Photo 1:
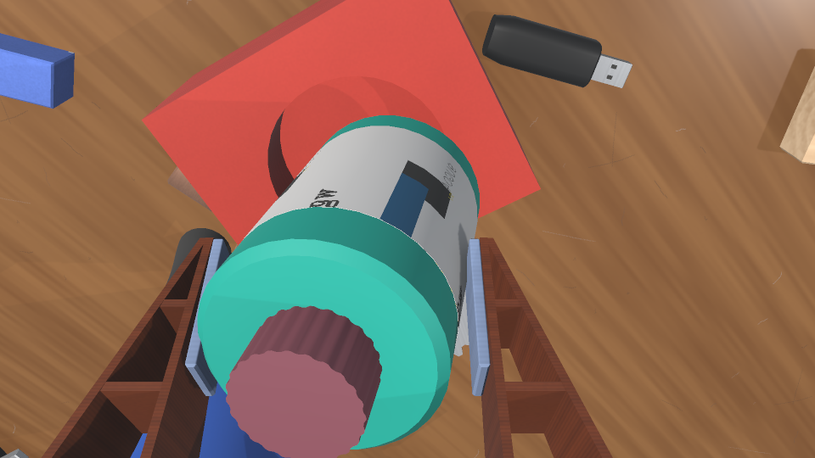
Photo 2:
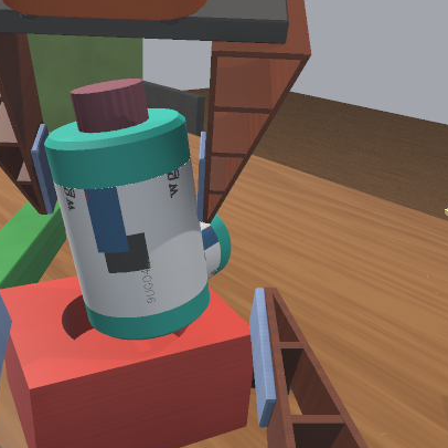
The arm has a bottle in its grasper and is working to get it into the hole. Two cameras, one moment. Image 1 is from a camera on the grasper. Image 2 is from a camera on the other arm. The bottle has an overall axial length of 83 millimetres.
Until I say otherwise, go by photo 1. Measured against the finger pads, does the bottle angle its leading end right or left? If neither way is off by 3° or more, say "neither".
right
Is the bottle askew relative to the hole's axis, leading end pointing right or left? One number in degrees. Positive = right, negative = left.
10
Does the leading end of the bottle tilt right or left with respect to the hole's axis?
right
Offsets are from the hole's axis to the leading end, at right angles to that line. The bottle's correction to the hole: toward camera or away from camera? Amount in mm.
Toward camera, 4.5 mm.
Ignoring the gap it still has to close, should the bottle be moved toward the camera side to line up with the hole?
Yes
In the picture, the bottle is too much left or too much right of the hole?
Too much right
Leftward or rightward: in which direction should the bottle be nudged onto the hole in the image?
Leftward
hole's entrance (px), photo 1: (359, 166)
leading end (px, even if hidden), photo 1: (394, 195)
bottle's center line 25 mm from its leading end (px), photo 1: (374, 238)
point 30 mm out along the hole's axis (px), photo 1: (350, 214)
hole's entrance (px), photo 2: (126, 315)
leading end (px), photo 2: (150, 308)
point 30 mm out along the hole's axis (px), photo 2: (125, 247)
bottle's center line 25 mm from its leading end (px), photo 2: (138, 249)
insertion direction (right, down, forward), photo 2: [-0.03, 0.89, 0.46]
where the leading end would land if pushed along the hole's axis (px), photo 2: (150, 324)
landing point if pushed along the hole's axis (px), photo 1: (395, 184)
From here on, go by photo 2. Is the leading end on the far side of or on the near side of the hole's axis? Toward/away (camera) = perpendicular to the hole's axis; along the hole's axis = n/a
near side
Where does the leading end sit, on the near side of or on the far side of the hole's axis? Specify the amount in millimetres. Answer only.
near side, 6.9 mm
